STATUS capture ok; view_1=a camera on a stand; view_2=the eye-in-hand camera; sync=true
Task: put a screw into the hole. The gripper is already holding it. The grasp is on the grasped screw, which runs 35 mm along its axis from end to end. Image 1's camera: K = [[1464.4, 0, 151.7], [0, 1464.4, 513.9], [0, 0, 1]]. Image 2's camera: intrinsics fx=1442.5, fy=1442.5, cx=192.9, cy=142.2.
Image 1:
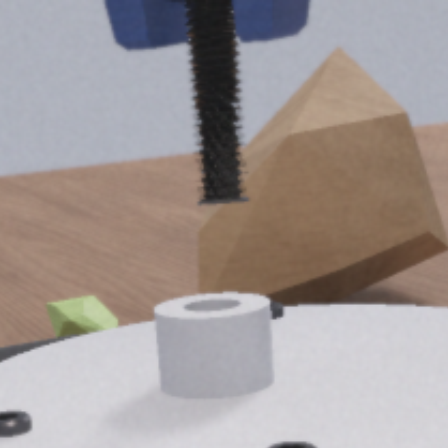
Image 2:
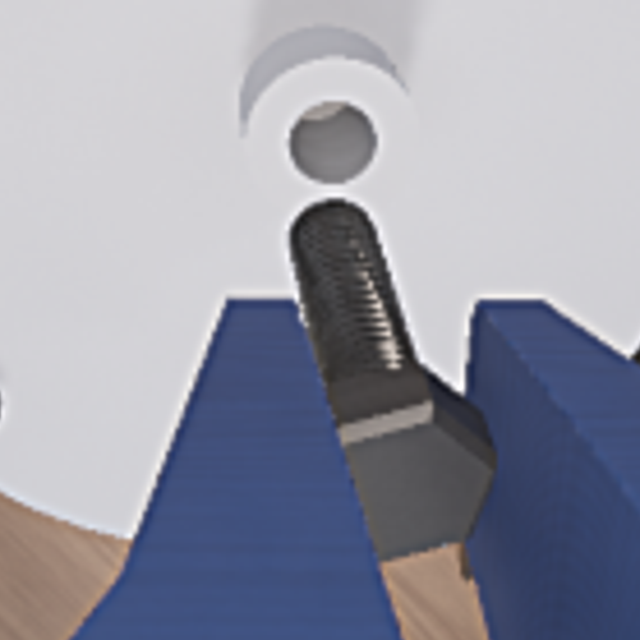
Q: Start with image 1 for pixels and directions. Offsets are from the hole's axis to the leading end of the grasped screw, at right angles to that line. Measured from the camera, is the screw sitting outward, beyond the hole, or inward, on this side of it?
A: Outward
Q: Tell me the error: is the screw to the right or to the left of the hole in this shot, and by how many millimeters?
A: To the right, 3 millimeters
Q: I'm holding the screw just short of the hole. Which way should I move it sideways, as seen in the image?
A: Left.
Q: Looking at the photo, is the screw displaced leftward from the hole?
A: No
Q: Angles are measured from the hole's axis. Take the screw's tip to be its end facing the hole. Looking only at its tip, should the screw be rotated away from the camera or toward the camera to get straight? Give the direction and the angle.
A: Away from the camera, 8°
